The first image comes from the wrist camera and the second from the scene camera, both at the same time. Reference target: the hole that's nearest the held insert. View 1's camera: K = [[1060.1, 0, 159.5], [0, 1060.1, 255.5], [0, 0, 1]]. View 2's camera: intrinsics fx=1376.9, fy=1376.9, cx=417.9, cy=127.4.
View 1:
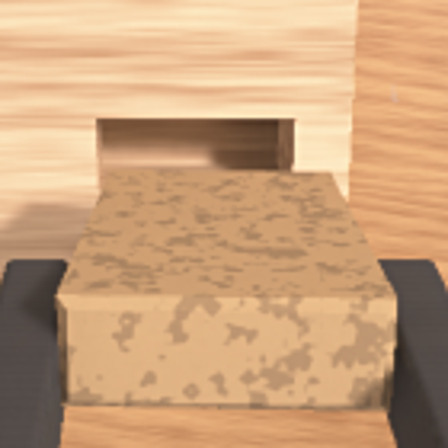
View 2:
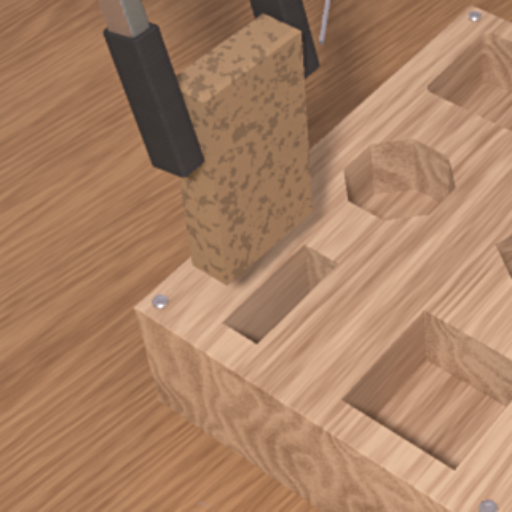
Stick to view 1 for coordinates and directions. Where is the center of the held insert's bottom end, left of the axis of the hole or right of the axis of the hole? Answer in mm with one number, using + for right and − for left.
2.8
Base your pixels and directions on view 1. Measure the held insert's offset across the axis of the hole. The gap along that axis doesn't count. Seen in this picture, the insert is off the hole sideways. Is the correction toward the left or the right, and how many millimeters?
Toward the left, 2.8 mm
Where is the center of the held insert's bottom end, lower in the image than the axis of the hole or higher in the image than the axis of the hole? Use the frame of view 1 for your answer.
lower
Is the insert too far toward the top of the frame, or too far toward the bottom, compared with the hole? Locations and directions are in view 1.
Too far toward the bottom
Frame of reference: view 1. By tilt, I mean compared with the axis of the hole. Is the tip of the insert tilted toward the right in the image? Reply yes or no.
yes
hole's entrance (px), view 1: (195, 154)
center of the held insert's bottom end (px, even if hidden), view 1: (219, 207)
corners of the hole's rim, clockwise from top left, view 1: (96, 118), (295, 117), (292, 189), (97, 190)
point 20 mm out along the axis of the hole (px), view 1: (201, 176)
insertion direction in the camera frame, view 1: [-0.02, -0.28, 0.96]
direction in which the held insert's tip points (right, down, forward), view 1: [0.04, -0.28, 0.96]
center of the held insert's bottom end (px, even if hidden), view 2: (254, 240)
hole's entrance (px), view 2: (281, 292)
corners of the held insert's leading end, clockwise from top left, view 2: (199, 267), (279, 199), (307, 215), (227, 284)
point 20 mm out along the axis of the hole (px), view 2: (274, 247)
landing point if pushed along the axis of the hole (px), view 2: (262, 291)
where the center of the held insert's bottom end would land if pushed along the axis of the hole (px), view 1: (210, 179)
